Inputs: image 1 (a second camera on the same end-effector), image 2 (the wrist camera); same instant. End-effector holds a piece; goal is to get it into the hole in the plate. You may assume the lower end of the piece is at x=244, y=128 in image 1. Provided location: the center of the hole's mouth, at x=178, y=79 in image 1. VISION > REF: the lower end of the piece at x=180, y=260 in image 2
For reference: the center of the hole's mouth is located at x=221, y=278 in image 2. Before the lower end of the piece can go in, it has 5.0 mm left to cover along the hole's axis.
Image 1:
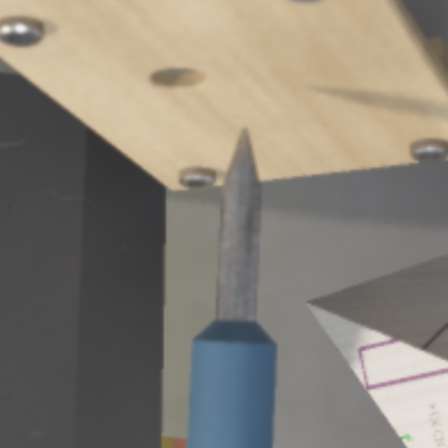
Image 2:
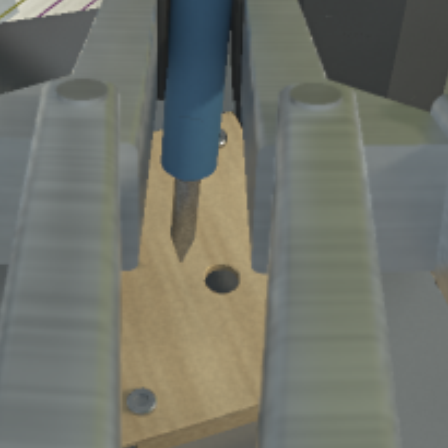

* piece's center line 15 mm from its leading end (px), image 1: x=237, y=285
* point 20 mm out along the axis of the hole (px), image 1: x=175, y=279
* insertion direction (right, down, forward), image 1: [0.01, -0.91, 0.41]
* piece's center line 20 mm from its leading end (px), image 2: x=188, y=163
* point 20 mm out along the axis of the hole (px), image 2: x=226, y=208
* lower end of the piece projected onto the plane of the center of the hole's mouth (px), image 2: x=180, y=277
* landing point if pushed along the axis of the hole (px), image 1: x=244, y=79
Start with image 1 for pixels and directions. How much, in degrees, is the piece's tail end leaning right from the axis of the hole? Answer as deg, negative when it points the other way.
-3
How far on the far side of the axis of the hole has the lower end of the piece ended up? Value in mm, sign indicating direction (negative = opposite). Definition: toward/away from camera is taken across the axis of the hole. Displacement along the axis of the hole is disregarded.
0.0
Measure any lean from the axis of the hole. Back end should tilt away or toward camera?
toward
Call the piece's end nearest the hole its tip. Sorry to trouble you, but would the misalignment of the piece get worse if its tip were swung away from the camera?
No
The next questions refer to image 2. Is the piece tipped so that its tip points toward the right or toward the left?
Its tip points toward the left.
